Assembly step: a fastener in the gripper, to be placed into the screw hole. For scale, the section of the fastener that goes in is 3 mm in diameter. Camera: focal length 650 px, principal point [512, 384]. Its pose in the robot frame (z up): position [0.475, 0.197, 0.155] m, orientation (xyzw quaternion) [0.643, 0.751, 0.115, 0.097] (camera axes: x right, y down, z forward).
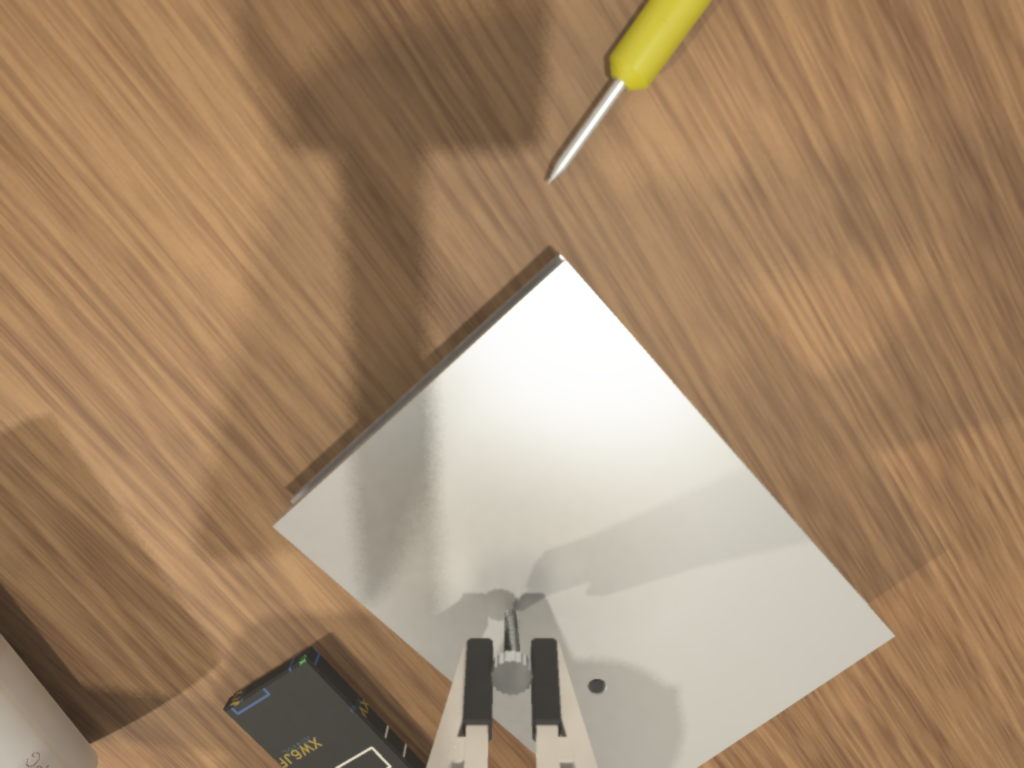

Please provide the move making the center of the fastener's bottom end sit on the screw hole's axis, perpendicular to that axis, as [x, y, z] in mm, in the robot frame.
[15.5, 20.0, 0.0]

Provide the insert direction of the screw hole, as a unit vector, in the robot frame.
[0.00, 0.00, -1.00]

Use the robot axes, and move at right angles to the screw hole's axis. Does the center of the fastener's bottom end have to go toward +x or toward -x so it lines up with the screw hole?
+x

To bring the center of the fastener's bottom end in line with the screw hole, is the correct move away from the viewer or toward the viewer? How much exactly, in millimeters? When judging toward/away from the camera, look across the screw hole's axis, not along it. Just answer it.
20.0 mm away

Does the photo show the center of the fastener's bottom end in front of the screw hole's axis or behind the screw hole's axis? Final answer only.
in front

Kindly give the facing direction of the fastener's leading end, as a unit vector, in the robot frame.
[-0.01, 0.00, -1.00]

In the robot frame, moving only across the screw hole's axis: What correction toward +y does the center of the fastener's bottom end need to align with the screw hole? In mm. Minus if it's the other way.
+20.0
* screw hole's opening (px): [597, 686]
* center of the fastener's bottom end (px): [511, 614]
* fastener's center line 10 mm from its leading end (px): [511, 650]
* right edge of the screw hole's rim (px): [606, 686]
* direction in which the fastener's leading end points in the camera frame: [0.00, -0.30, 0.95]
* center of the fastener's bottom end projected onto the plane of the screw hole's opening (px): [511, 609]
